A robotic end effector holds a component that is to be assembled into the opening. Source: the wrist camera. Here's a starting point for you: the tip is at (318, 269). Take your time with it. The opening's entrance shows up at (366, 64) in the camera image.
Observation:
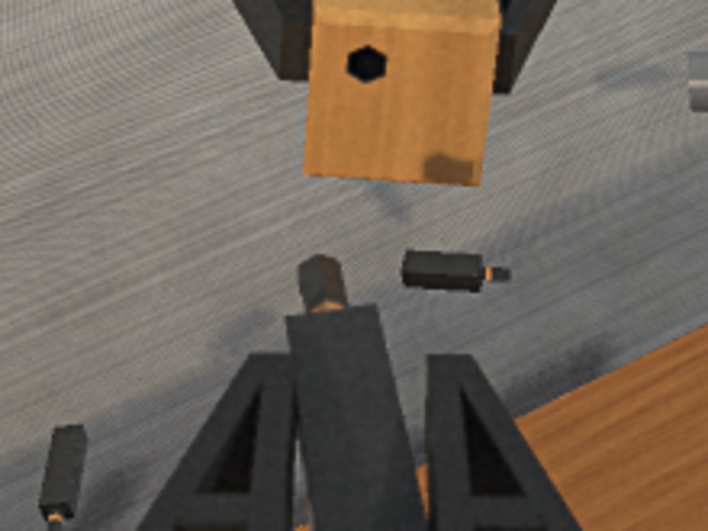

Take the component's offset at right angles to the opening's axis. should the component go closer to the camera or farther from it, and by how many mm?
closer to the camera, 5 mm
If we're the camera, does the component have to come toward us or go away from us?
toward us
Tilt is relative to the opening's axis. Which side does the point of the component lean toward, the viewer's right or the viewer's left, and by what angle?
The viewer's left, 9°
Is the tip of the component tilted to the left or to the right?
The tip is tilted to the left.
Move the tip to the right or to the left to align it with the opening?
right
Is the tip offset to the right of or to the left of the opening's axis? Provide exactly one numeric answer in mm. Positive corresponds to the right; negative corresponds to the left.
-5
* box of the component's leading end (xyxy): [299, 253, 337, 286]
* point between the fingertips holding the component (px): (360, 393)
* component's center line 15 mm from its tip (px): (341, 393)
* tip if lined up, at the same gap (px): (367, 231)
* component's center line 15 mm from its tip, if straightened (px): (312, 393)
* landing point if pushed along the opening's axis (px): (326, 98)
